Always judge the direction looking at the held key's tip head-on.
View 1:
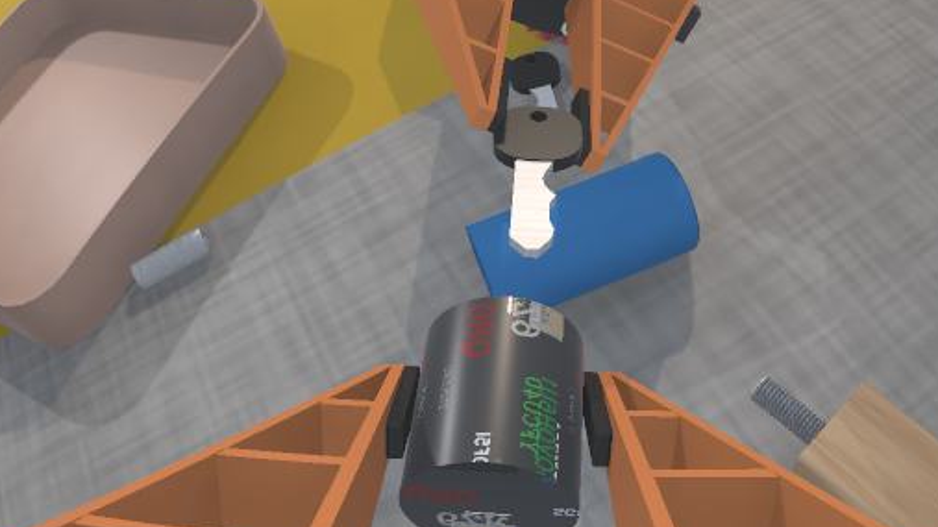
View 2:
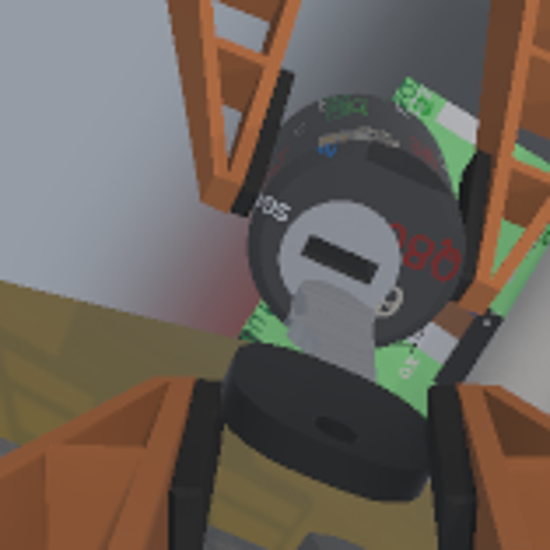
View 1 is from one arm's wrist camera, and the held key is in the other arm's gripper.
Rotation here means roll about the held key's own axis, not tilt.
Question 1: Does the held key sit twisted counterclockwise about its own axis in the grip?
yes
